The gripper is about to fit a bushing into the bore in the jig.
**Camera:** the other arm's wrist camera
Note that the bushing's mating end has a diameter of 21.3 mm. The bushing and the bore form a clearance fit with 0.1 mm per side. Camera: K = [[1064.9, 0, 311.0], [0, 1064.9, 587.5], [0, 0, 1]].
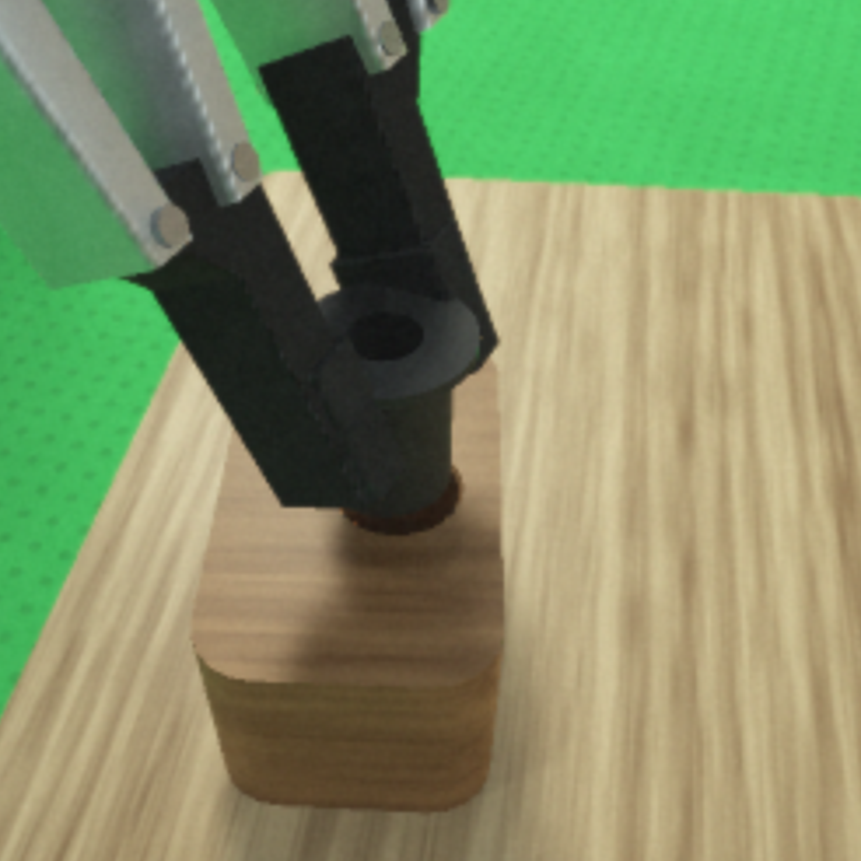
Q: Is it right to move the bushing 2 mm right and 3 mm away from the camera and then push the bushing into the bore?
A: Yes. It's already straight, so go ahead.
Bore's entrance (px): (397, 487)
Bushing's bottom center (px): (387, 472)
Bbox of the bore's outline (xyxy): [337, 446, 458, 531]
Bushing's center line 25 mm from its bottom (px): (384, 353)
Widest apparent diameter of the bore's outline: 121 px
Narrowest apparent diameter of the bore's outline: 85 px
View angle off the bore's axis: 45.2°
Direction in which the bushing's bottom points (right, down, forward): [0.08, 0.64, 0.77]
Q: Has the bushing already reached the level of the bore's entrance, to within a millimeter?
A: No
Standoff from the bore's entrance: 7 mm
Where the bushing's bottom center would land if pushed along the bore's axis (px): (388, 500)
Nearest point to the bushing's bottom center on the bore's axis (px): (397, 458)
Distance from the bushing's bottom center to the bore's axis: 4 mm
